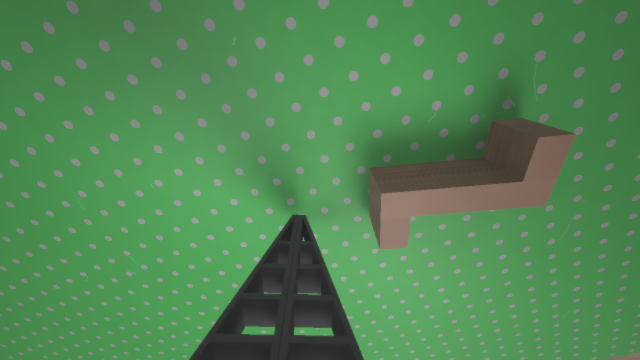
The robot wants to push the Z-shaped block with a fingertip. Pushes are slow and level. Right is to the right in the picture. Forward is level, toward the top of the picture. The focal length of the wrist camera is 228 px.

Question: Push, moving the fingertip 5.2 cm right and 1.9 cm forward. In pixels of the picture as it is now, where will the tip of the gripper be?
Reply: (394, 196)

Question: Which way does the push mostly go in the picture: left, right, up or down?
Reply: right

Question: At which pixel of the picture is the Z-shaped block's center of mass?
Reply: (449, 184)

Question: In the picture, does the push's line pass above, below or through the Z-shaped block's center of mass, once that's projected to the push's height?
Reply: Through it

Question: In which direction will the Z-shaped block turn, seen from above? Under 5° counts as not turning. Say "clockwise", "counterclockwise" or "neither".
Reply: neither
